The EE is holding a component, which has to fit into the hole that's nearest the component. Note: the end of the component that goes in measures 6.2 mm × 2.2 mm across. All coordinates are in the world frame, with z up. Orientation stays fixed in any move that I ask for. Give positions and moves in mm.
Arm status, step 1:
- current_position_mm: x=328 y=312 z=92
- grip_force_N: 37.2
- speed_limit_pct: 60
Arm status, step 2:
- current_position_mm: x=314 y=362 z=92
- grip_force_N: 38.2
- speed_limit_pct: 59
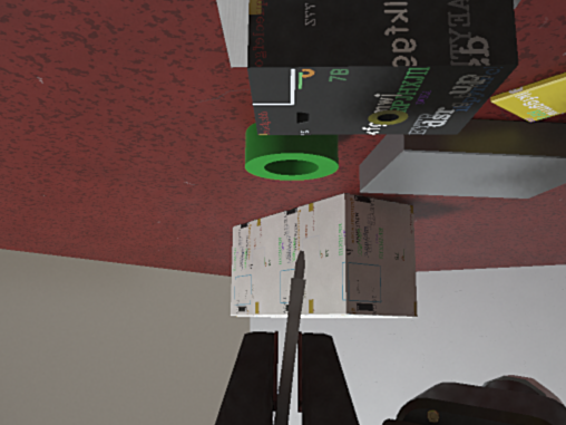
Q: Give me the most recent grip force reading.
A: 38.2 N
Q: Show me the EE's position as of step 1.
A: x=328 y=312 z=92
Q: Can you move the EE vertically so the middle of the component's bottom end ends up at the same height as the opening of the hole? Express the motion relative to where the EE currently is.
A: x=0 y=0 z=-29
